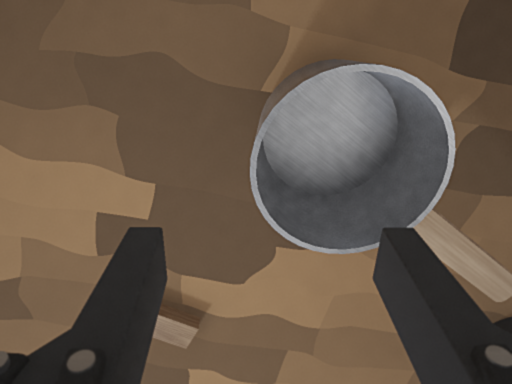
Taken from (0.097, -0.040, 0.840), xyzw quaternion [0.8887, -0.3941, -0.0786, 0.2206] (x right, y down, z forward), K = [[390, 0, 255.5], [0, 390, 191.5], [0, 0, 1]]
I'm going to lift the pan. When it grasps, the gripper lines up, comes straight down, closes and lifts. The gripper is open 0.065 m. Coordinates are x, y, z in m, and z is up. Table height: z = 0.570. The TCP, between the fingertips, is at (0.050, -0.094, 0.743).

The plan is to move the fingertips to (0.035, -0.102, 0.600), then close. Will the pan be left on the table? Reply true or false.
false

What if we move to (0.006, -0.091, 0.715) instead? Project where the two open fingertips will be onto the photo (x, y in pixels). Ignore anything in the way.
(104, 276) and (266, 275)

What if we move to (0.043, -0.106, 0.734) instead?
(186, 270) and (375, 270)
